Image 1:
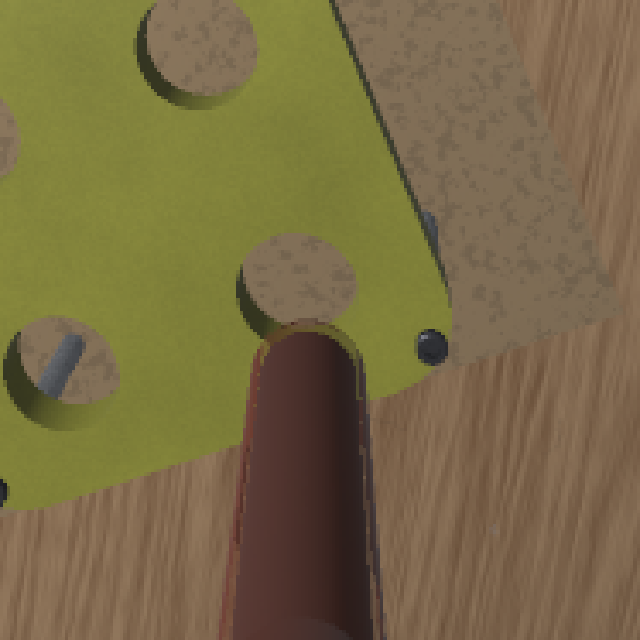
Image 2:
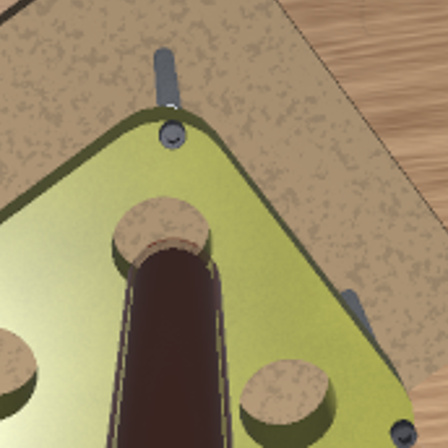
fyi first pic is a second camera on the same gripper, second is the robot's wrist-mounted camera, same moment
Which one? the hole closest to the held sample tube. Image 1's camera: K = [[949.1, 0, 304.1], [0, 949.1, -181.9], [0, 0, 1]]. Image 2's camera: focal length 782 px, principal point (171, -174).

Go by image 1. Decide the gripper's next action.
Swing the held sample tube's back end 4° to the left and 4° further from the camera, pivoting on its tip. Move the held sample tube 3.5 mm to the left and 1.7 mm nearer to the camera. Then guide it straight in.
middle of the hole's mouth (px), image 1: (297, 292)
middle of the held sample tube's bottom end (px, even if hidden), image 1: (308, 372)
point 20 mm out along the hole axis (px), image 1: (282, 374)
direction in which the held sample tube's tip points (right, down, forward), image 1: [0.02, -0.01, 1.00]
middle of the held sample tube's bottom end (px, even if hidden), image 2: (173, 281)
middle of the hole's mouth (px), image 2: (162, 245)
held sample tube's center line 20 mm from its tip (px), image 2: (171, 363)
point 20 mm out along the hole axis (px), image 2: (167, 318)
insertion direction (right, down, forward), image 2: [-0.05, -0.07, 1.00]
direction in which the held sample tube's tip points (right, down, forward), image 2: [0.02, -0.01, 1.00]
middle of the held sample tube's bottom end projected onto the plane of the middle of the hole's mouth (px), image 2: (169, 227)
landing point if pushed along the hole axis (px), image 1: (317, 307)
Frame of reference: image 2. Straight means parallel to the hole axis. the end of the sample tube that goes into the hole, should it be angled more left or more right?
left
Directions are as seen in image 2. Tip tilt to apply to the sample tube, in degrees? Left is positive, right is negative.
+4°
